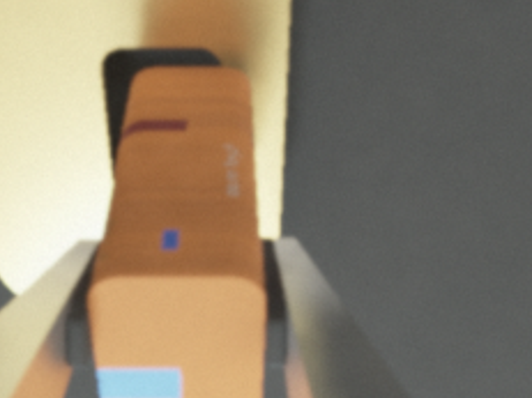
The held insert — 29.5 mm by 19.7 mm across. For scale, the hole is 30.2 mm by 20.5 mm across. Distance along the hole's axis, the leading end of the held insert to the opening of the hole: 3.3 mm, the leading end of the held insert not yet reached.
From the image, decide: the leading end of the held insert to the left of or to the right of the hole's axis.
Right

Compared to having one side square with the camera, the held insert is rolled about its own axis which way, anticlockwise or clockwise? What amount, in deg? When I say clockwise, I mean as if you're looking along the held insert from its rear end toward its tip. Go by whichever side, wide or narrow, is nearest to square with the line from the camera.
4.2 degrees anticlockwise

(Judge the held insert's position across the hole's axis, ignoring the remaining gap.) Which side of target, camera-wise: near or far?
Far.

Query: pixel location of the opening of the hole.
(164, 125)

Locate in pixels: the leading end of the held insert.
(193, 144)

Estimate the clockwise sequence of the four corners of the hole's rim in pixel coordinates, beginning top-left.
(97, 46), (222, 46), (222, 195), (112, 195)

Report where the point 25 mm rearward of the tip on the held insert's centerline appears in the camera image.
(187, 236)

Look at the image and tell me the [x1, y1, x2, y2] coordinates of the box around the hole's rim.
[97, 46, 222, 195]

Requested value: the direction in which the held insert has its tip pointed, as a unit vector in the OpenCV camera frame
[-0.01, -0.56, 0.83]

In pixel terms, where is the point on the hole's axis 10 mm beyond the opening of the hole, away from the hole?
(160, 157)

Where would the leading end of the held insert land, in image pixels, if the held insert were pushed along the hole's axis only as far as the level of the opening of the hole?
(194, 134)
